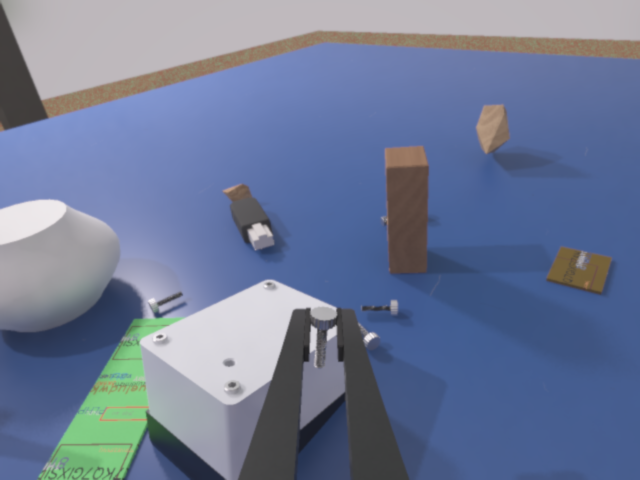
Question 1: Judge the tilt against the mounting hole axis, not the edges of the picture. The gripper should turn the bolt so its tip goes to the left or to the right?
So the tip goes to the right.

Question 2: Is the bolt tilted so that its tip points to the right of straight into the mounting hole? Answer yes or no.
no

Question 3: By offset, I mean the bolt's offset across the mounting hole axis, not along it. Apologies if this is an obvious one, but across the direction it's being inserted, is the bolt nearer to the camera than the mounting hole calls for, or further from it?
nearer

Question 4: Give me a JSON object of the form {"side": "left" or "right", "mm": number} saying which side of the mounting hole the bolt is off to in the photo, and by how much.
{"side": "right", "mm": 26.3}

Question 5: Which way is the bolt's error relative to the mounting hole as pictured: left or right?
Right

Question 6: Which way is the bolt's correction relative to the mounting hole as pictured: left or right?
Left
